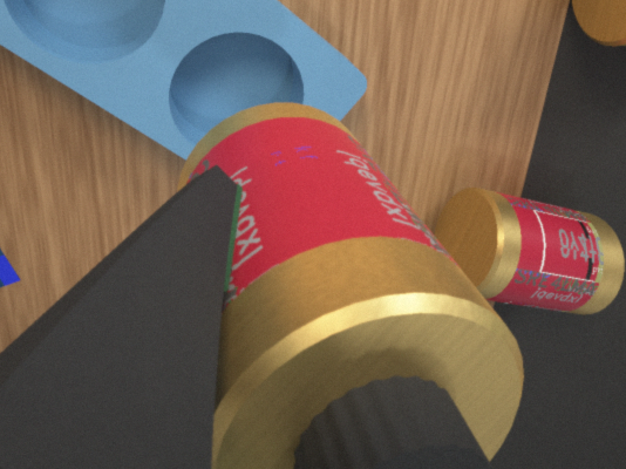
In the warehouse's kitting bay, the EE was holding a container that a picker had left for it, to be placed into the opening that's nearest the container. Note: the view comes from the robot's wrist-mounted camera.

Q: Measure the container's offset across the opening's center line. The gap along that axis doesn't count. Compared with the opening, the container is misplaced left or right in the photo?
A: Right

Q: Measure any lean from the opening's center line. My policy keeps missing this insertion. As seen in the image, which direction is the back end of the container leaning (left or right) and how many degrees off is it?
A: Right, 2 degrees

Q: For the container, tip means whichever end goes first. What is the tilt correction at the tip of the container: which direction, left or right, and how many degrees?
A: Right, 2°

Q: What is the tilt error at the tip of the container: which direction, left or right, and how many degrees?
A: Left, 2°
